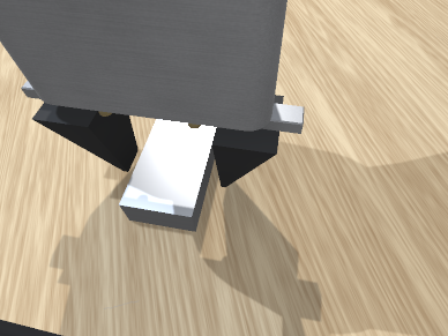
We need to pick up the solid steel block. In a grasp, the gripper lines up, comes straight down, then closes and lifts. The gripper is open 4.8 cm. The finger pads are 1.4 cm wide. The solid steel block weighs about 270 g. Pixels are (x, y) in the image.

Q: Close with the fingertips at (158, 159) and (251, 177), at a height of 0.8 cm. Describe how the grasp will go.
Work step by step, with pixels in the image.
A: Way in: a finger hits the solid steel block at (151, 160).
Answer: A finger hits the solid steel block on the way in.
